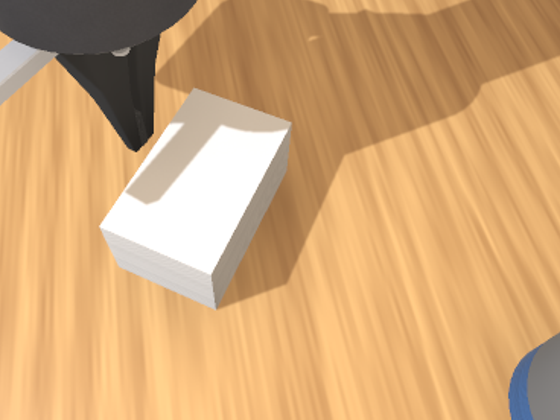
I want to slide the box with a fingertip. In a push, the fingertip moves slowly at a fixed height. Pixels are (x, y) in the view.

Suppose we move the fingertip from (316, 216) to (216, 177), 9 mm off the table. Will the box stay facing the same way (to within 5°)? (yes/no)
no
